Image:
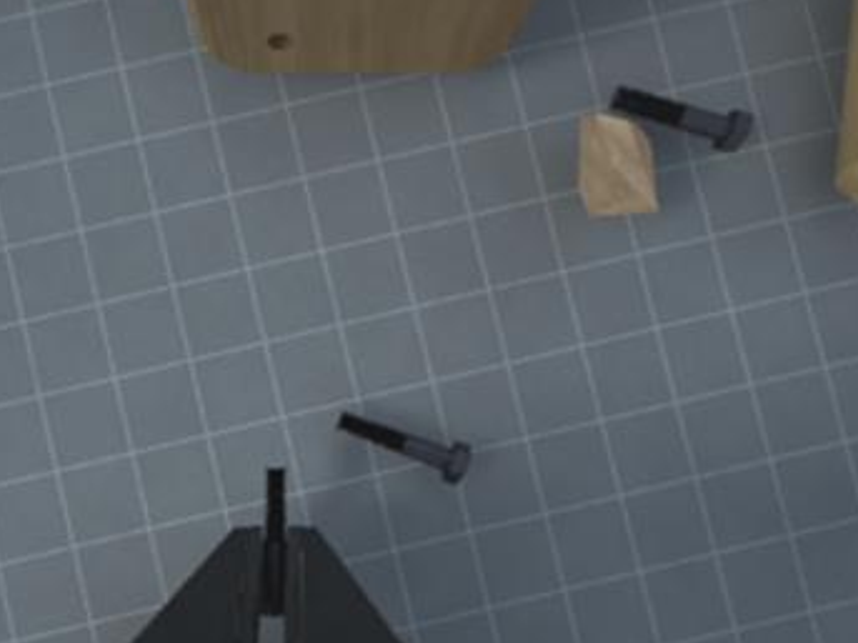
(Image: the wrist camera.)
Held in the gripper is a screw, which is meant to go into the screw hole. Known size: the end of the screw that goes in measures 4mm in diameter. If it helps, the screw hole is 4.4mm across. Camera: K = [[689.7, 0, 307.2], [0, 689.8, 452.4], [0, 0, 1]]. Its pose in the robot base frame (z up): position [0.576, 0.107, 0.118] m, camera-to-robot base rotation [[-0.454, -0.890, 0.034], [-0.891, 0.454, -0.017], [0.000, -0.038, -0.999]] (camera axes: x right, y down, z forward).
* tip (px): (275, 468)
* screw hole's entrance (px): (280, 42)
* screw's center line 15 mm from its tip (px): (275, 566)
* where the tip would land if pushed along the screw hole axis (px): (276, 42)
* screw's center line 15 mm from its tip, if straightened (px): (275, 566)

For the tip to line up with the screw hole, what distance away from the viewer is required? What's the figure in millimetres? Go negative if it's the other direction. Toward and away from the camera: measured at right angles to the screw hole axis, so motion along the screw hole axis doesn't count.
-0.1

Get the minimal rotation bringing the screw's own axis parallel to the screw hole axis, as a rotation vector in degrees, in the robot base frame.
[0, 0, 0]

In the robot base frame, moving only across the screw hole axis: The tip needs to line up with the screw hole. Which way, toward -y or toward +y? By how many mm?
0.6 mm -y

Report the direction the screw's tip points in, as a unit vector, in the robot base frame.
[0.89, -0.45, 0.00]
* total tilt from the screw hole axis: 0°
